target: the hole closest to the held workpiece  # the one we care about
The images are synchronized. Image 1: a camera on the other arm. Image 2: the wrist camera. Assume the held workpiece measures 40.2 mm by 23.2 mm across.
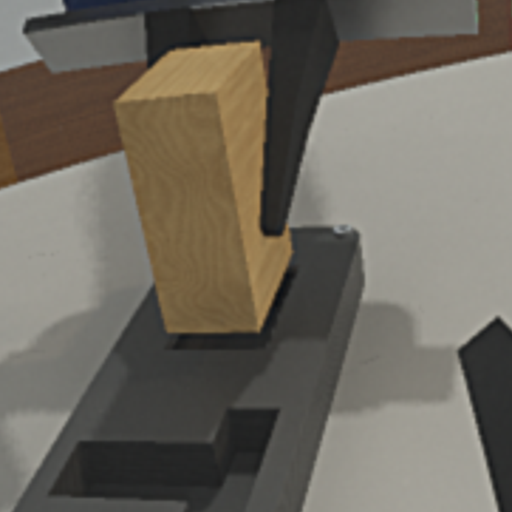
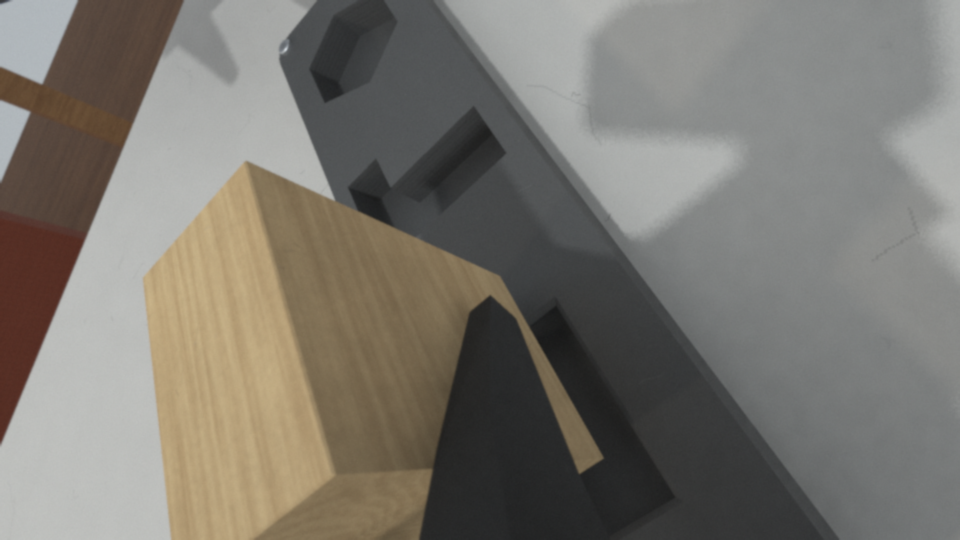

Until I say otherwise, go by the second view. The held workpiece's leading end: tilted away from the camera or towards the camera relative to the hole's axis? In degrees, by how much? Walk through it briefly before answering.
If it were straight, the held workpiece would be seen about 32° from end-on
It's seen about 32° from end-on
Its rear end leans 32 - 32 = 0°
Answer: 0 degrees
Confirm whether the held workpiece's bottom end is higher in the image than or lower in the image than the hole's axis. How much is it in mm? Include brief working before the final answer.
Leading end at (501, 391), hole at (556, 425)
Gap along the axis ≈ 9.1 mm
Pushed straight in, it lands at (524, 394)
Its miss has a component of 28.1 px up in the image
Scale that way ≈ 5.15 px/mm
Offset = 28.1 / 5.15 = 5.5 mm
Answer: 5.5 mm higher
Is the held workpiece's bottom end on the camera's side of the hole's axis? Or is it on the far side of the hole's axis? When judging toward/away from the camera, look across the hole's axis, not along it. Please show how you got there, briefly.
The second view: leading end at (501, 391), hole at (556, 425)
The first view: leading end at (233, 291), hole at (235, 305)
Let g be the gap along the axis, d the offset away from the second view's camera, and s the offset downward in the second view
s ≈ -5.5 mm
In the second view it looks 10.6 mm out along the axis: 0.44 g + 0.9 d + 0.05 s = 10.6
In the first view it looks 3.6 mm out along the axis: 0.88 g - 0.38 d + 0.27 s = 3.6
Solving: g = 9.1 mm, d = 7.6 mm
Answer: far side
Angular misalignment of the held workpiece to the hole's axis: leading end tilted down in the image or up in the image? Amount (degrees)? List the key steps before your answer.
Leading end at (501, 391)
50 mm back along its center line: (283, 361)
If it were straight, that would be at (283, 365)
The difference has a component of 3.5 px up in the image
At about 8.53 px/mm, that's 3.5 / 8.53 = 0.4 mm
Its rear end leans asin(0.4 / 50) = 0° that way
Answer: 0 degrees
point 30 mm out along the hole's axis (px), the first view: (216, 202)
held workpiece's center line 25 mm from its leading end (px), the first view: (215, 201)
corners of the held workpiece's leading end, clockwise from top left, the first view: (210, 256), (292, 253), (259, 332), (167, 334)
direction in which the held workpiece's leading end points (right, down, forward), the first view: [0.14, 0.80, 0.58]
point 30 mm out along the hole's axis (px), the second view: (469, 422)
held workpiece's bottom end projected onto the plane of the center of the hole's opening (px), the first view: (238, 322)
